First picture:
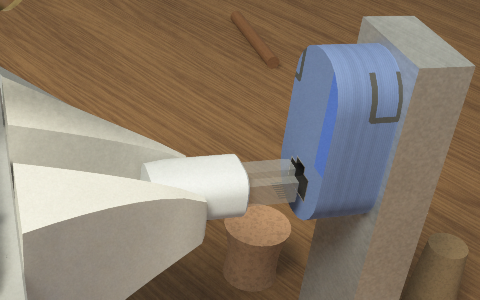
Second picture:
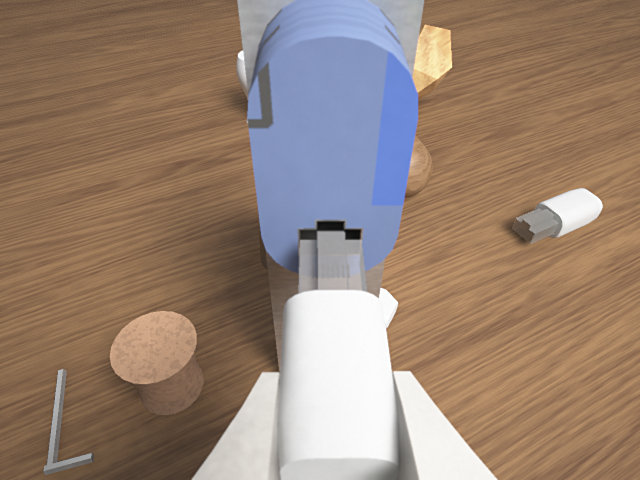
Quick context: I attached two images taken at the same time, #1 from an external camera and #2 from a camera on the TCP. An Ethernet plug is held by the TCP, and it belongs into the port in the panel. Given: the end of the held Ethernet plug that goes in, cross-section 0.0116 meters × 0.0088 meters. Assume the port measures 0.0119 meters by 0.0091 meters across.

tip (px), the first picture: (290, 180)
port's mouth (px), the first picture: (298, 179)
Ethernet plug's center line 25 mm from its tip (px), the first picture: (204, 188)
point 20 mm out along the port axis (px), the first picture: (230, 185)
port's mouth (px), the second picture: (330, 241)
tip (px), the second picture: (330, 251)
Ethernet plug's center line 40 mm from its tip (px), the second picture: (338, 469)
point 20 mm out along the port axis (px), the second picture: (333, 327)
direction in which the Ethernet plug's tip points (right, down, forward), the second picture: [-0.01, -0.70, 0.71]
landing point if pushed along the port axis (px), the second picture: (330, 242)
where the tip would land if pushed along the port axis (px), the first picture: (298, 179)
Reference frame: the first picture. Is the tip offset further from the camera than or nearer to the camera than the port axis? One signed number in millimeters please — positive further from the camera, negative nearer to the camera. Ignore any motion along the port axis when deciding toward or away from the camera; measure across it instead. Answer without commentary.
0.1
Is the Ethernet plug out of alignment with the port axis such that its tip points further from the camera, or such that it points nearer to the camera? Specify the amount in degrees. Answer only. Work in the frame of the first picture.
0 deg
